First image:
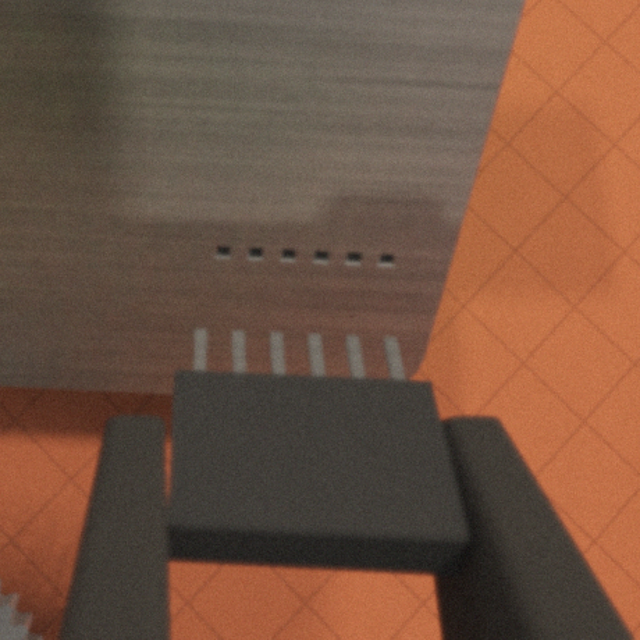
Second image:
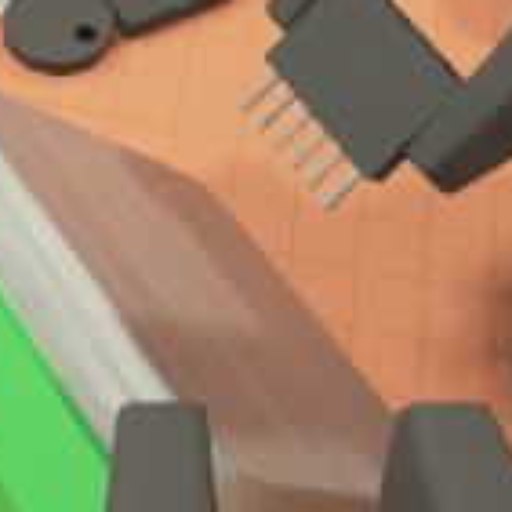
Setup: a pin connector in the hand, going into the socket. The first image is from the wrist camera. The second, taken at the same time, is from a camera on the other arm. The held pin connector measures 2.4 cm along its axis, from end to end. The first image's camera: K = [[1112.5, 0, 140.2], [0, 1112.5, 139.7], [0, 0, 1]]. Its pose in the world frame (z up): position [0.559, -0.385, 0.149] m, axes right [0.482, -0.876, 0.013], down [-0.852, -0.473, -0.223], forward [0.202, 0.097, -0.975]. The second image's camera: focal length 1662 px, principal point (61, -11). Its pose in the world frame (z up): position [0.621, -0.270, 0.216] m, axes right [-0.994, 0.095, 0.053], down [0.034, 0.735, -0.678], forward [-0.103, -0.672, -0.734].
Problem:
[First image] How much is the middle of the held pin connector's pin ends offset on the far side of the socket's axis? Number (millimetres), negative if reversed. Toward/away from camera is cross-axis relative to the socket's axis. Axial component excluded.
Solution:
-4.8
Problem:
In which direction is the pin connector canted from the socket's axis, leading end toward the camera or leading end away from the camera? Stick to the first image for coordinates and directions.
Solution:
Away
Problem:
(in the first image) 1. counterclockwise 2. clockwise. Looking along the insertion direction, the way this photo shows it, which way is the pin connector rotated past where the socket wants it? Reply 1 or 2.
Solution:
1
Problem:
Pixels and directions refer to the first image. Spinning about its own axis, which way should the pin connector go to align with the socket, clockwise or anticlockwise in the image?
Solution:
It should go clockwise.
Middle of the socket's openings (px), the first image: (305, 256)
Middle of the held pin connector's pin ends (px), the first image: (294, 337)
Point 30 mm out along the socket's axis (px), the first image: (337, 496)
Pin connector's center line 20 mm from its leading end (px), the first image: (310, 507)
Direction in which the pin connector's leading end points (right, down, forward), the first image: [0.06, -0.51, 0.86]
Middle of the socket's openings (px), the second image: (198, 230)
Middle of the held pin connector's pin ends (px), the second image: (282, 158)
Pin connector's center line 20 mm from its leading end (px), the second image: (389, 49)
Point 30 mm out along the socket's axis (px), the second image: (357, 74)
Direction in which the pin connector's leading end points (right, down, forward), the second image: [-0.64, 0.71, 0.28]
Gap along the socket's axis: 15.9 mm
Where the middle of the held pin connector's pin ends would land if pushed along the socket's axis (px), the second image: (196, 241)
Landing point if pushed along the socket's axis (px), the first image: (282, 224)
